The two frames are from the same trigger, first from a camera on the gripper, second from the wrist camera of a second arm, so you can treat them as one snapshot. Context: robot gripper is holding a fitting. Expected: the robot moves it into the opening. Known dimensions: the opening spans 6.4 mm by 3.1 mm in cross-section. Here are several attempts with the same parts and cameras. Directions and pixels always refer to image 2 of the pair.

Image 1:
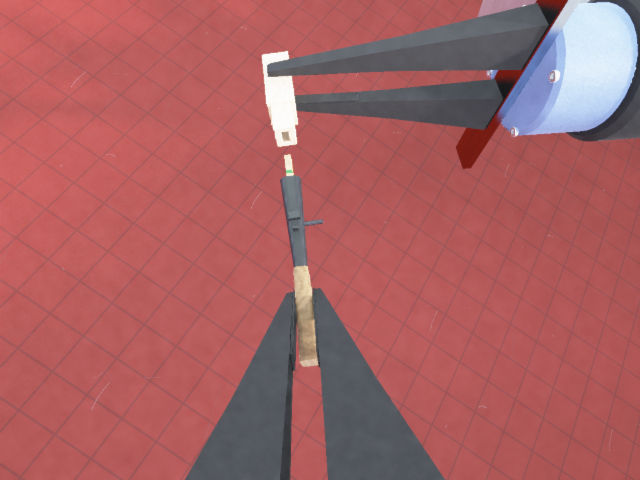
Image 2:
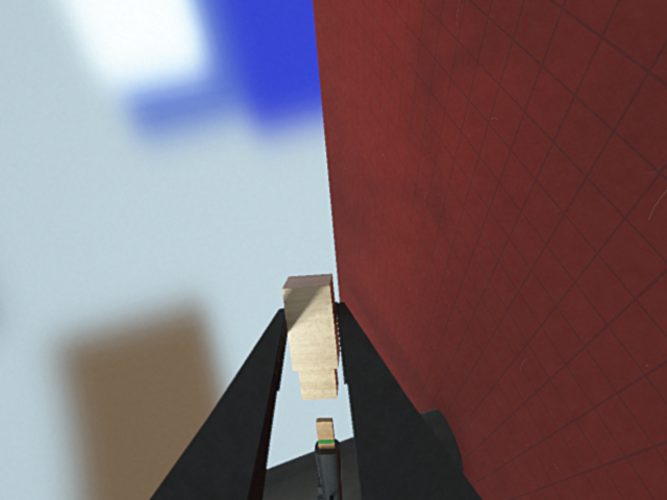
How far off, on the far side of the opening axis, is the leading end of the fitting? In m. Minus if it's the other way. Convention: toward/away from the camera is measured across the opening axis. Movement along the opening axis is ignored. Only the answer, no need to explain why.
0.000

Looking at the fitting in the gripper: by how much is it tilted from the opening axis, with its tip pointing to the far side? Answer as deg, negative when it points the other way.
0

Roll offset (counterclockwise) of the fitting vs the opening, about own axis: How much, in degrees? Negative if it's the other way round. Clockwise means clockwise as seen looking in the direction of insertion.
0

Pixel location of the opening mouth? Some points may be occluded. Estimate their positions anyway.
(320, 392)

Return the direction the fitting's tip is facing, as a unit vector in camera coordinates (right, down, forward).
[-0.09, -0.96, -0.27]

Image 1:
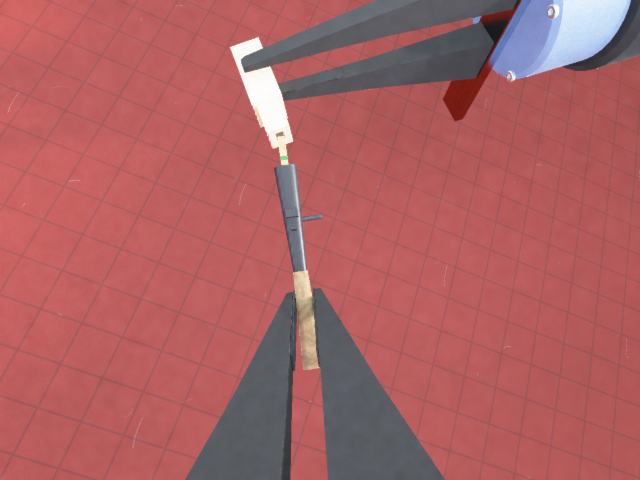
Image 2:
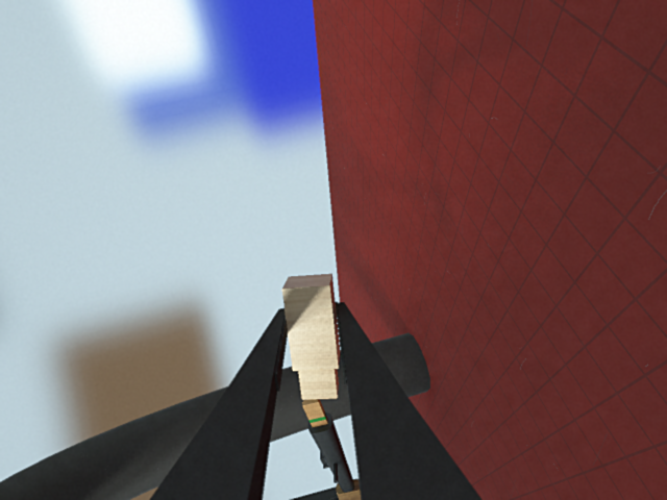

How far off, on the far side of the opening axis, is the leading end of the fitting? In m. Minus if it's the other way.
0.001

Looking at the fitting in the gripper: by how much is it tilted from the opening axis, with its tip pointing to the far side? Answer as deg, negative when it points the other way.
-10

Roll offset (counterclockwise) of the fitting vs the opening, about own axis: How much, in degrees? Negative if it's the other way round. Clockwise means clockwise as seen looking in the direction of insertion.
-3

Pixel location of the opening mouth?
(320, 392)

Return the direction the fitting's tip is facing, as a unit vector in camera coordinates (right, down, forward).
[-0.28, -0.85, -0.44]

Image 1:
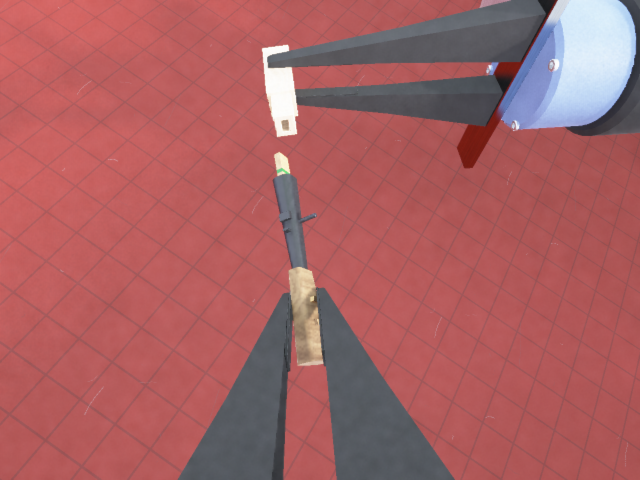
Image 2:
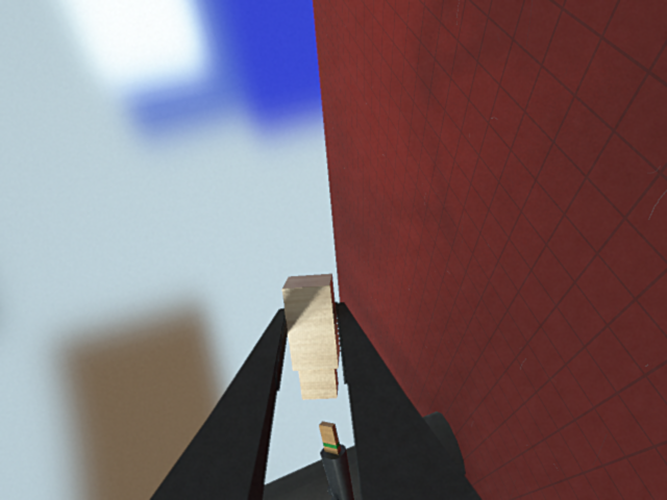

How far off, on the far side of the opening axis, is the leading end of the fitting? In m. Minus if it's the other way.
0.003

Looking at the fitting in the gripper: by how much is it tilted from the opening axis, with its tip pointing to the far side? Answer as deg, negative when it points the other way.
4

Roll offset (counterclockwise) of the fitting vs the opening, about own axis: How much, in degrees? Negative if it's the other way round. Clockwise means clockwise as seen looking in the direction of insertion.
27

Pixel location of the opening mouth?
(320, 392)

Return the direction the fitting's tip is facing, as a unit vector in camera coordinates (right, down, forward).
[-0.20, -0.96, -0.21]

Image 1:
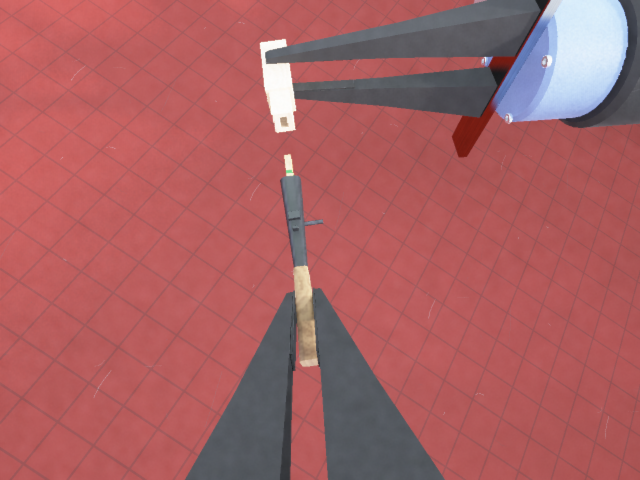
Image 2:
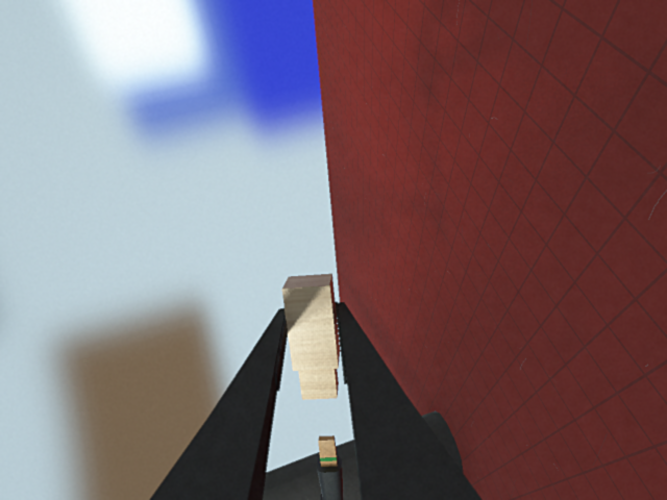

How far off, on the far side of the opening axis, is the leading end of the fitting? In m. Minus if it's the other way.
0.000

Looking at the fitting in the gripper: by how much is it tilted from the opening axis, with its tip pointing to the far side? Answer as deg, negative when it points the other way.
0

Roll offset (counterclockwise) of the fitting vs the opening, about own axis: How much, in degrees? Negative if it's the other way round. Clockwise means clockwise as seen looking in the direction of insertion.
0

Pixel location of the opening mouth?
(320, 392)

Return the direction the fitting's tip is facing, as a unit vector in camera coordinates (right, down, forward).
[-0.09, -0.96, -0.27]

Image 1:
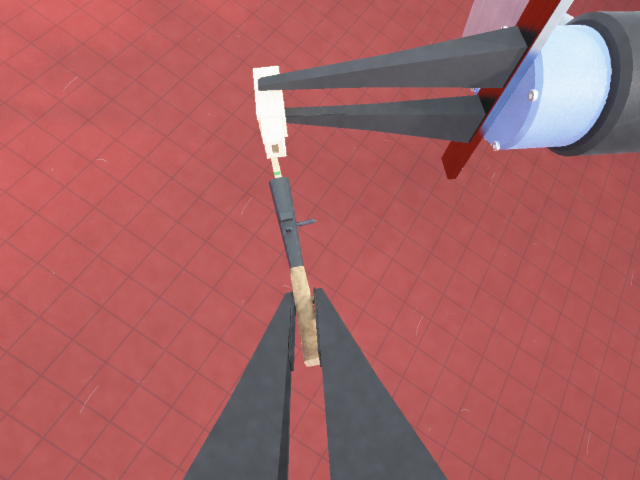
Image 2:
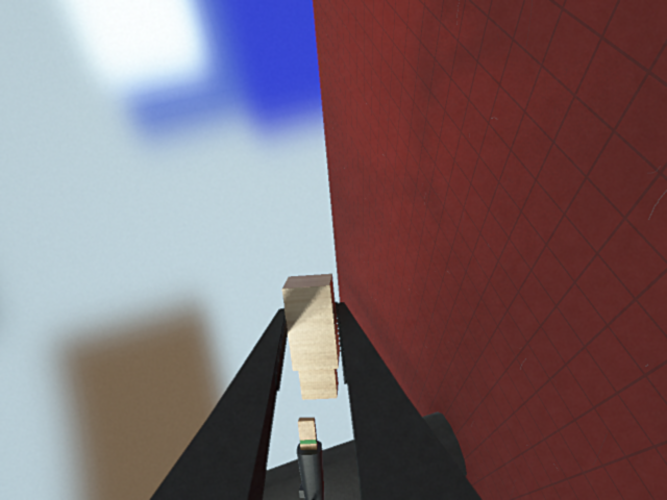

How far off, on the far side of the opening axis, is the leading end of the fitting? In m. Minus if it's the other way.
0.001

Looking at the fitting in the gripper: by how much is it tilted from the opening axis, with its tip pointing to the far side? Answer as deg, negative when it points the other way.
5

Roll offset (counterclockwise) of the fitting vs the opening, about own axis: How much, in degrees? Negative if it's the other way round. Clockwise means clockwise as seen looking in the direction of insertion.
1

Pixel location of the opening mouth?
(320, 392)

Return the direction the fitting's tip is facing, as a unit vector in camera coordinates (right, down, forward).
[-0.09, -0.98, -0.18]
